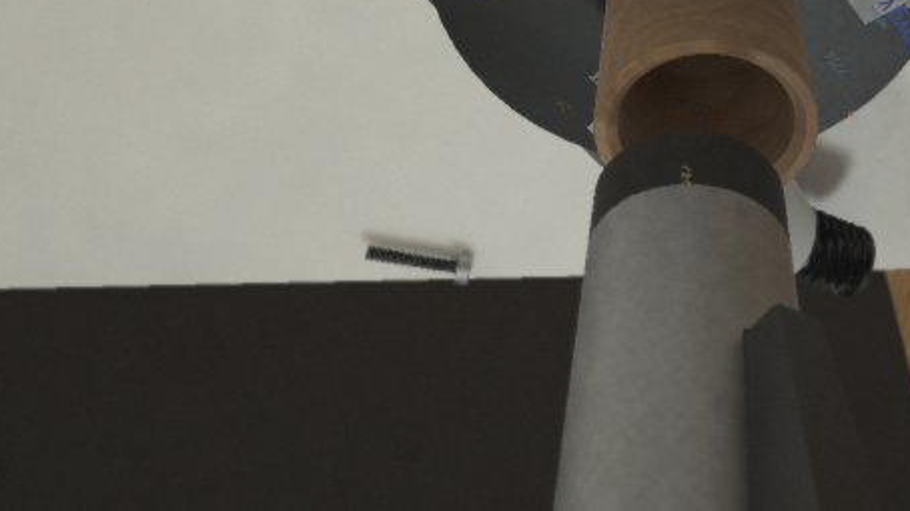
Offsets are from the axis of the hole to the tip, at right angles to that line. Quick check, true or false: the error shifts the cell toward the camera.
True
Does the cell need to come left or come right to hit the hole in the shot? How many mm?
Right, 4 mm
